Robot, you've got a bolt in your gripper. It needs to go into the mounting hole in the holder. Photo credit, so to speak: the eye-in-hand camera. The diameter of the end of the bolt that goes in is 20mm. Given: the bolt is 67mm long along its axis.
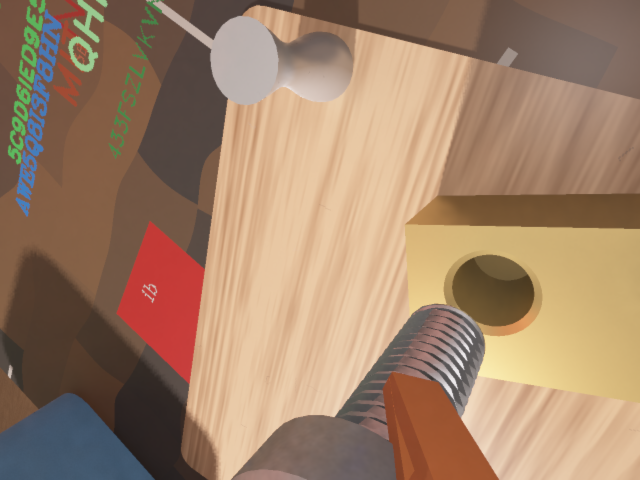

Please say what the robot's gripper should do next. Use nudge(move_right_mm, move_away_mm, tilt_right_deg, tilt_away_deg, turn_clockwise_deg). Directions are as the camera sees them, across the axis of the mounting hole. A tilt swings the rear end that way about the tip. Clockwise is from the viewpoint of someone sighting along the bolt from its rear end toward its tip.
nudge(6.2, -6.2, 2, 0, 0)
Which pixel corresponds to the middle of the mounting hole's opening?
(490, 294)
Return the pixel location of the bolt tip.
(444, 339)
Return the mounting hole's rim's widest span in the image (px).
84 px
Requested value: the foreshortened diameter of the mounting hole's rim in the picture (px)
71 px
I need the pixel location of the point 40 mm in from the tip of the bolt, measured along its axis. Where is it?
(385, 446)
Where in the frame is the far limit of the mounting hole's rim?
(477, 325)
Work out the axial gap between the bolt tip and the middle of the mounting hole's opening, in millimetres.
21.2 mm
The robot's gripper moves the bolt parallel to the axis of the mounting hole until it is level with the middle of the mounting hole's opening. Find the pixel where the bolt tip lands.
(461, 303)
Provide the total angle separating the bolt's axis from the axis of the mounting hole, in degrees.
2°
